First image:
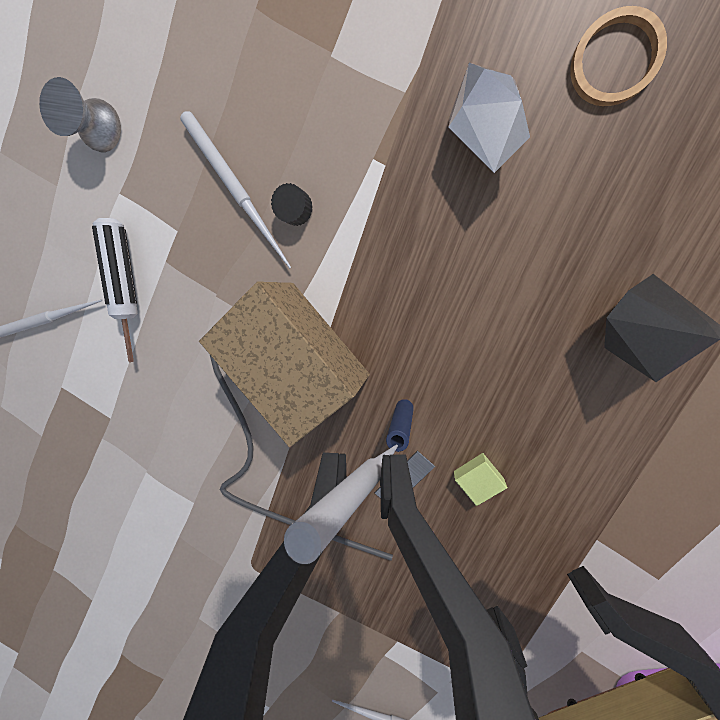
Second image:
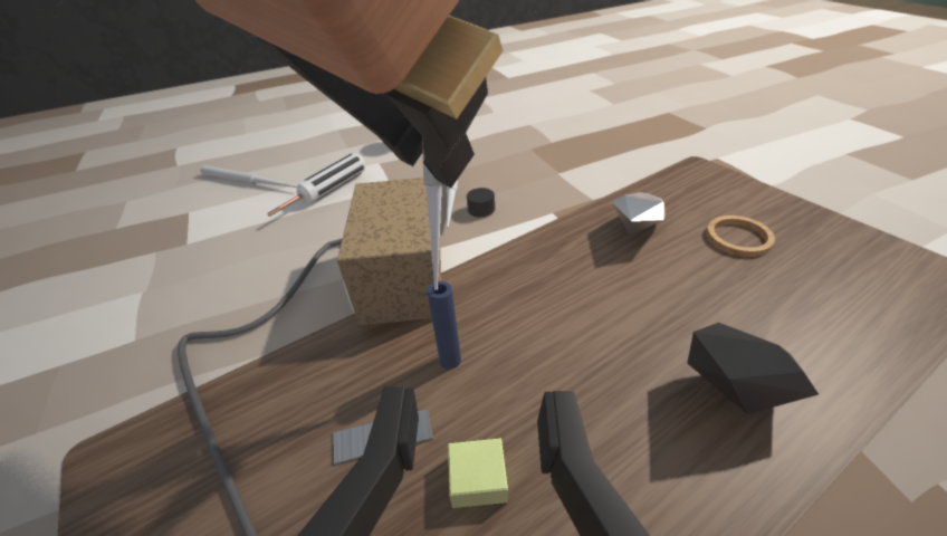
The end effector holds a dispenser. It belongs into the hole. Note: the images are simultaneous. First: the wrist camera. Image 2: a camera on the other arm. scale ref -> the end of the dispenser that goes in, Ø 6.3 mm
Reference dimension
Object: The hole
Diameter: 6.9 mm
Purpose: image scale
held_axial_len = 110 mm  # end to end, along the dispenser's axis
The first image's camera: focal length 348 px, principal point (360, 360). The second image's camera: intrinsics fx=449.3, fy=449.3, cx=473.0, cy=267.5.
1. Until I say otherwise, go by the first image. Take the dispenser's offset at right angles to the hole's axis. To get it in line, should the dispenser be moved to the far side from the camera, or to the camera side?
To the camera side, 1.8 mm.
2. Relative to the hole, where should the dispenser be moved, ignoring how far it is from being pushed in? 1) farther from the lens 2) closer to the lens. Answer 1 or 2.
2
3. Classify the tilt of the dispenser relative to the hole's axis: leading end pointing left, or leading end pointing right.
right
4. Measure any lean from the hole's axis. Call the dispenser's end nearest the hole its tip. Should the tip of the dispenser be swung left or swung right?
It should be swung left.
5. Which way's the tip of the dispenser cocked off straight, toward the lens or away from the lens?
Away
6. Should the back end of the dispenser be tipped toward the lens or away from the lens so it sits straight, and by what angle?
Away from the lens, 14°
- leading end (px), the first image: (396, 446)
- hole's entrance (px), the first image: (397, 441)
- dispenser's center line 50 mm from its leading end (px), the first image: (372, 470)
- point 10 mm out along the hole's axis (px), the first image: (395, 450)
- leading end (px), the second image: (436, 289)
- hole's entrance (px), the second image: (439, 289)
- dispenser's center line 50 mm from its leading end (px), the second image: (433, 178)
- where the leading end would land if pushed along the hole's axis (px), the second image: (436, 291)
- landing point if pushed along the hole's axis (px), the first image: (396, 444)
